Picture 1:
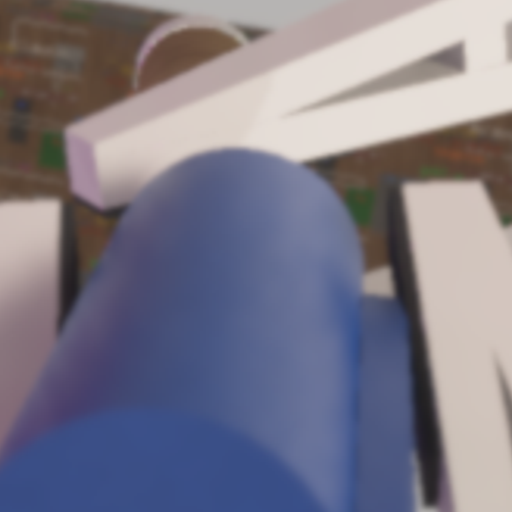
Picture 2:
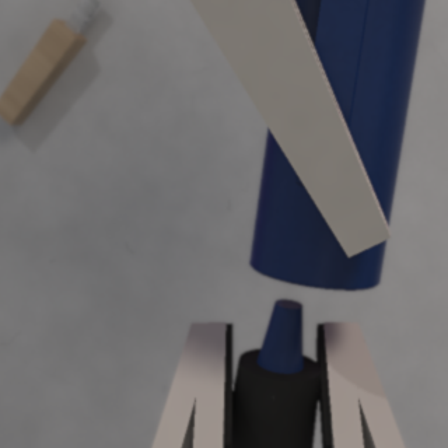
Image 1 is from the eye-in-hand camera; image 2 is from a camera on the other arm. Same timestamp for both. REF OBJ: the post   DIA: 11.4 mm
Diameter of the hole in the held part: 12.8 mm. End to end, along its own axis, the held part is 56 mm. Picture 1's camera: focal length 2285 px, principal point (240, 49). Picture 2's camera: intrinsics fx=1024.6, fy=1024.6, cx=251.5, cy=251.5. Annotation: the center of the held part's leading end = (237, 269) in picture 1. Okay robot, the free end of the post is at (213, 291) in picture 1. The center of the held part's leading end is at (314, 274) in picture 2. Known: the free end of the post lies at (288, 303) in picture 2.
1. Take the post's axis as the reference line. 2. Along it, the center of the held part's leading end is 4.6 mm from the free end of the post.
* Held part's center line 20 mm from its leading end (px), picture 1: (214, 355)
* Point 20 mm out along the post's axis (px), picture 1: (220, 377)
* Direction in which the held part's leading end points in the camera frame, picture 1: [0.06, -0.14, 0.99]
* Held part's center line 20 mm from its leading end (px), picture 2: (339, 104)
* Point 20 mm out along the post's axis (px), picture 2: (312, 140)
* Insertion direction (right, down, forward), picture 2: [-0.13, 0.95, 0.27]
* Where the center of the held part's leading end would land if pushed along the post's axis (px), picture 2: (308, 310)
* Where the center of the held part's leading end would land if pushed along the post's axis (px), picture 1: (235, 253)
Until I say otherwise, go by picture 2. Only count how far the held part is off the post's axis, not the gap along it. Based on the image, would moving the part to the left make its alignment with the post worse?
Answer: No
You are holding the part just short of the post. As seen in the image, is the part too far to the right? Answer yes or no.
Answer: Yes
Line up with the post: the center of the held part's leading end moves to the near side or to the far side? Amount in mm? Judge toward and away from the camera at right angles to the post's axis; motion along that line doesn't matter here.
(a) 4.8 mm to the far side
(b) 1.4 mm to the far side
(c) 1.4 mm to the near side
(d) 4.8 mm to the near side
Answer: b
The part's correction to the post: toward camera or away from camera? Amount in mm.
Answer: Away from camera, 1.4 mm.
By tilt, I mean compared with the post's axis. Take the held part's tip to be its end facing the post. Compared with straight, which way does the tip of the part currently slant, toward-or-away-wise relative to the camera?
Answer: Toward the camera
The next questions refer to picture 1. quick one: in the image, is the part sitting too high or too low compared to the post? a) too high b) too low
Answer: a
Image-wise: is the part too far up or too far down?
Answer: Too far up
